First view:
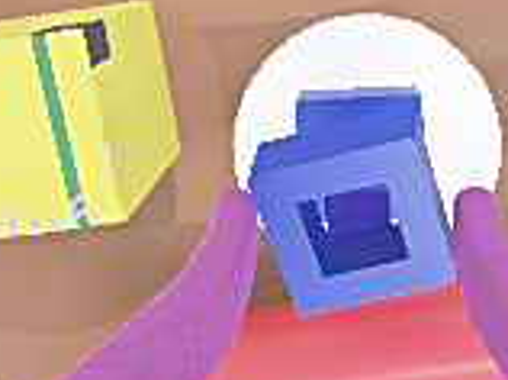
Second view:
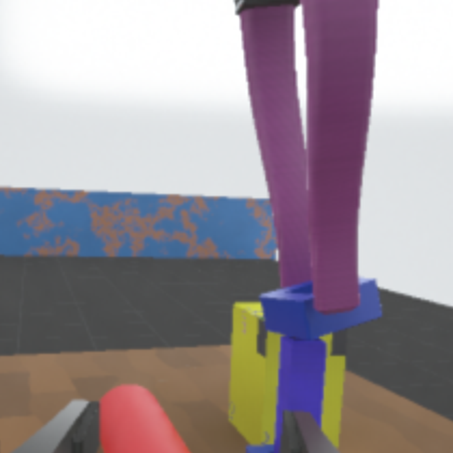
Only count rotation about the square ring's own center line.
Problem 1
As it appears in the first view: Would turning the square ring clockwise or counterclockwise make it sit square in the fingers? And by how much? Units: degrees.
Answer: Clockwise, 16.2°
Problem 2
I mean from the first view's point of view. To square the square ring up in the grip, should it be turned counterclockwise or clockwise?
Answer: Clockwise
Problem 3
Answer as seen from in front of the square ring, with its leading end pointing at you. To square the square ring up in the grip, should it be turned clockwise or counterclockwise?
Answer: Counterclockwise
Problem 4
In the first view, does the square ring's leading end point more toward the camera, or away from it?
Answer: Away
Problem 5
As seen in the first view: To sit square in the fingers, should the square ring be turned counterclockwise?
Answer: No
